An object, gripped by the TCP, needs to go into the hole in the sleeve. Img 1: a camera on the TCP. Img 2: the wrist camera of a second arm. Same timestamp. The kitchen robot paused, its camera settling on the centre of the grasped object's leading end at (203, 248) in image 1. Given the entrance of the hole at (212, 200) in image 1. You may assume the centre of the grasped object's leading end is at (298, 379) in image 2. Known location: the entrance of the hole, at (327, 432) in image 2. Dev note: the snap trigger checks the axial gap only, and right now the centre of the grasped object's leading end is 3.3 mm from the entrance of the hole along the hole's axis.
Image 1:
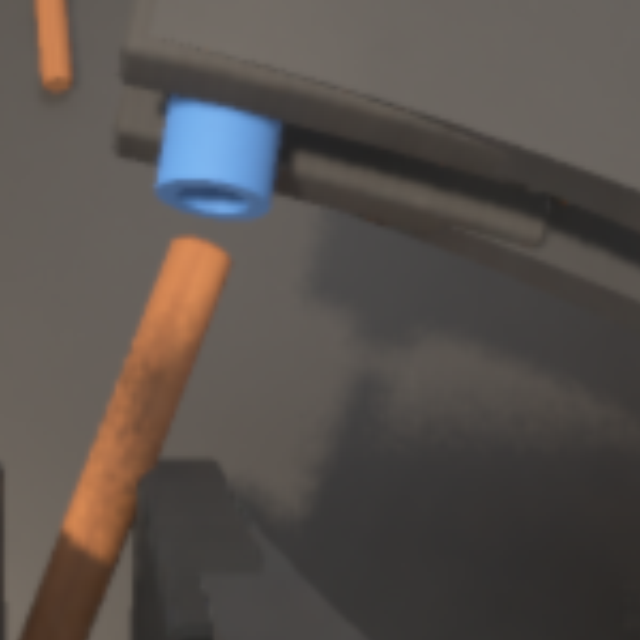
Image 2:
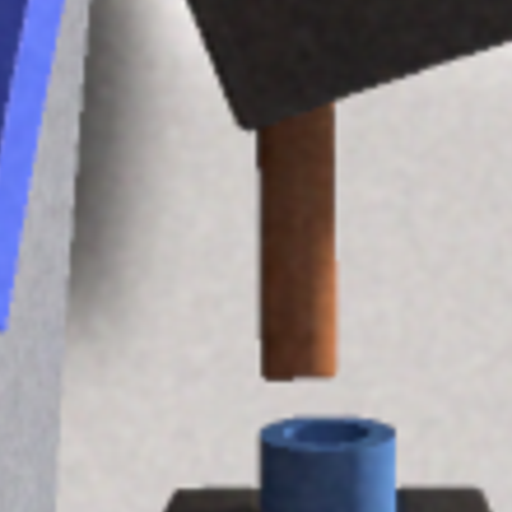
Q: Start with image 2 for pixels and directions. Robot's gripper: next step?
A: Swing the object's rear end 12° toward the camera, pivoting on its tip. Shift the object 2 mm right. Then guide it straight in.
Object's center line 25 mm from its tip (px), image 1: (81, 565)
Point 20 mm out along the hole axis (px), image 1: (172, 467)
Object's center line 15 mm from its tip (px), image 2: (295, 133)
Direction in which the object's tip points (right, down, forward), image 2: [0.01, 0.98, 0.18]
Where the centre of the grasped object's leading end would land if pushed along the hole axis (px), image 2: (299, 432)
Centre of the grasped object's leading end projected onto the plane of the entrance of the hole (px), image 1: (210, 207)
